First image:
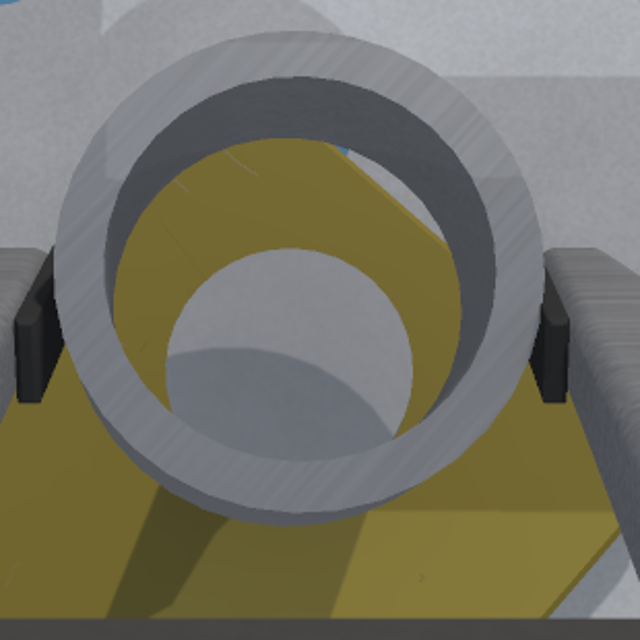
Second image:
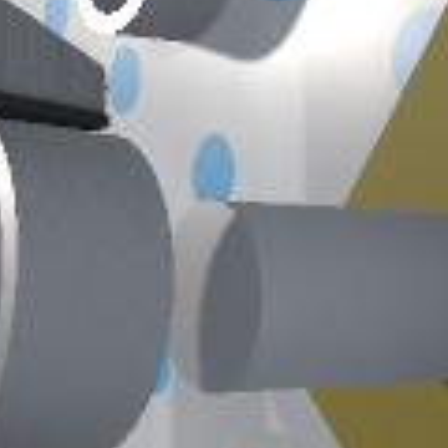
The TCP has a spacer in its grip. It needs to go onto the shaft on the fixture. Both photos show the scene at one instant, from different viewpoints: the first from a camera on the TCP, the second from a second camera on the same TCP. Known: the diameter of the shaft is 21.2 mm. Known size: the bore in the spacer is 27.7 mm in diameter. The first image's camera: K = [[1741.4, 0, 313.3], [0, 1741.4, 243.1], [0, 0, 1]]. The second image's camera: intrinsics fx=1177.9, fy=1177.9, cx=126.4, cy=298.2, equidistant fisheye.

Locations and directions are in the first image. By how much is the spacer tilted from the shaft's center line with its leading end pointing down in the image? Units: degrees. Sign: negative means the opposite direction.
0.2
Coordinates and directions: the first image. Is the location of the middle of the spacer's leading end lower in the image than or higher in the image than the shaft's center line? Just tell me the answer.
higher
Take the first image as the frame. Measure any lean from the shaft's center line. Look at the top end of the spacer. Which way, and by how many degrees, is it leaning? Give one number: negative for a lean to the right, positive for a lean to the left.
-4.1°
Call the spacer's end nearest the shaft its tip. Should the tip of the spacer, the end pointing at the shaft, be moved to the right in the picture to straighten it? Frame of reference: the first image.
Yes
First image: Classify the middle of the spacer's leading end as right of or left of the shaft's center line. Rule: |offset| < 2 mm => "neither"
neither
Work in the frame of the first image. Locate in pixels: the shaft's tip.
(289, 369)
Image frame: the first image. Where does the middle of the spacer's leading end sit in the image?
(288, 305)
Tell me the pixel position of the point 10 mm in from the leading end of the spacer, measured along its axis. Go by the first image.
(296, 281)
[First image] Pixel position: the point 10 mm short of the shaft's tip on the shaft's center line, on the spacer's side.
(287, 351)
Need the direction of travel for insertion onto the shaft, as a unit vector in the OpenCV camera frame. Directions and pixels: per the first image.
[0.00, 0.21, 0.98]
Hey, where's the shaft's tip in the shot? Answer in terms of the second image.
(207, 296)
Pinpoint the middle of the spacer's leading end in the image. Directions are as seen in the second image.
(94, 295)
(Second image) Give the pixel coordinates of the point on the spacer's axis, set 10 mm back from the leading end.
(7, 289)
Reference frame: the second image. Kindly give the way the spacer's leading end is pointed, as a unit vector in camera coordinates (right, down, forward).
[0.89, 0.07, 0.46]
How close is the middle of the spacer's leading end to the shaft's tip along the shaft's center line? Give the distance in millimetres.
12.1 mm
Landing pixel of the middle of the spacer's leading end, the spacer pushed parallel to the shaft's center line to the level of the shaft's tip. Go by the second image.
(191, 295)
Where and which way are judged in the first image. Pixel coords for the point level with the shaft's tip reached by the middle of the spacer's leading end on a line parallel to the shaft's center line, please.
(290, 330)
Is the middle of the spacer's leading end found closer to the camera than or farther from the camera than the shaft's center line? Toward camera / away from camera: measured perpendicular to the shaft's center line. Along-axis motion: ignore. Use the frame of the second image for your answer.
farther
